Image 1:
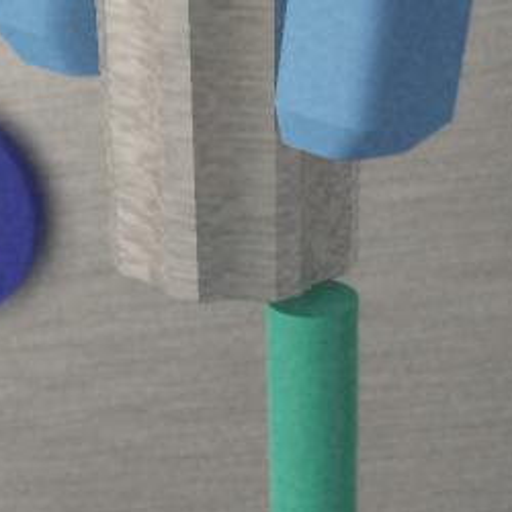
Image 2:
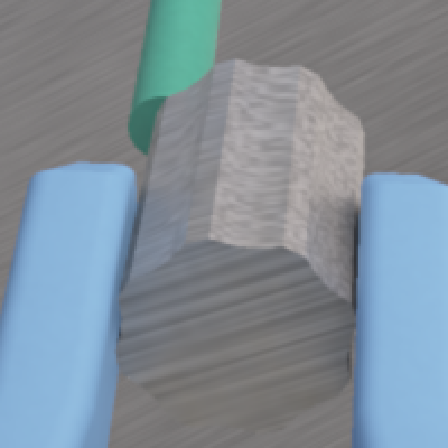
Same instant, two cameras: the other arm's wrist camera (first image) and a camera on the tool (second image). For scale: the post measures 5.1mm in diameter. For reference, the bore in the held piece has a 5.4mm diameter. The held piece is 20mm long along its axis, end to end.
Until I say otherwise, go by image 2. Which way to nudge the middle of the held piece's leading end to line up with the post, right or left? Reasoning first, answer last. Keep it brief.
Leading end at (258, 148), post at (166, 128)
Gap along the axis ≈ 0.8 mm
Pushed straight on, it lands at (258, 141)
Its miss has a component of 93.1 px right
Scale that way ≈ 15.15 px/mm
Offset = 93.1 / 15.15 = 6.1 mm
=> Left

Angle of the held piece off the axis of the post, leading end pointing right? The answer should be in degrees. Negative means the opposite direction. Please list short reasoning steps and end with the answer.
Leading end at (258, 148)
10 mm back along its center line: (247, 238)
If it were straight, that would be at (251, 239)
The difference has a component of 4.1 px left
At about 16.29 px/mm, that's 4.1 / 16.29 = 0.3 mm
Its rear end leans asin(0.3 / 10) = 2° that way, so its leading end points right
=> 2
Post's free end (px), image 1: (312, 297)
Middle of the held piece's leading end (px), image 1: (235, 251)
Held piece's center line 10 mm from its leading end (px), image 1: (231, 79)
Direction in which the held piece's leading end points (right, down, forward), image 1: [-0.04, 0.81, 0.58]
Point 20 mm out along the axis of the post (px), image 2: (137, 322)
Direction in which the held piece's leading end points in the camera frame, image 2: [0.01, -0.47, 0.88]
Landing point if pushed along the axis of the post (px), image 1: (235, 264)
